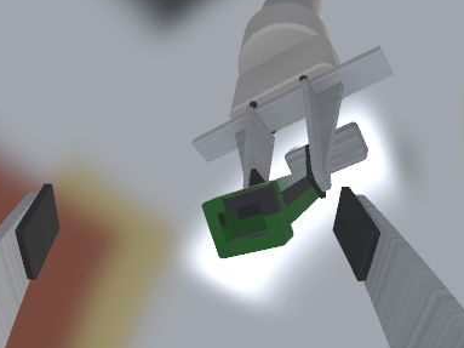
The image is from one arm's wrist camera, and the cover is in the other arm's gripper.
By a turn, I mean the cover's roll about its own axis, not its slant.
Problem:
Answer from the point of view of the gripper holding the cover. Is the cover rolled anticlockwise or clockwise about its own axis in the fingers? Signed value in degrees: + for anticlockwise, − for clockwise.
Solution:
5
